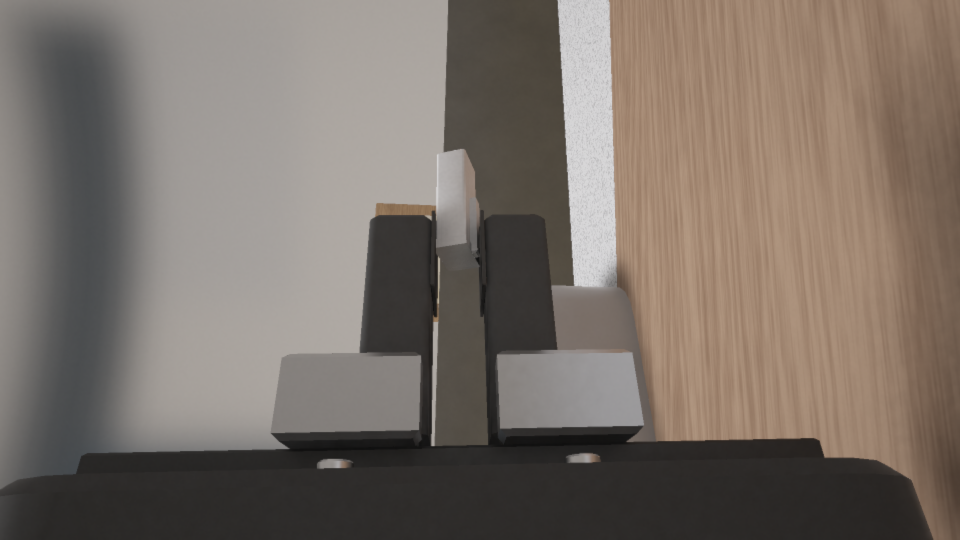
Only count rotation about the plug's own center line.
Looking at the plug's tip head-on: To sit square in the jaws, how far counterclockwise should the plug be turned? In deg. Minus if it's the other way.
17

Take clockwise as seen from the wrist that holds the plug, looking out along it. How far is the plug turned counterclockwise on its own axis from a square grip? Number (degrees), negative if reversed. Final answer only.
17

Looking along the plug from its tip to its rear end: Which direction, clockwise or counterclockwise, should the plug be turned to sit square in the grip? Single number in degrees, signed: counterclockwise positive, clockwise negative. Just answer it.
17

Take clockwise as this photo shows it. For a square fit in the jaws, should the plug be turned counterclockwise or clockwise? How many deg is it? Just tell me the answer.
17° clockwise
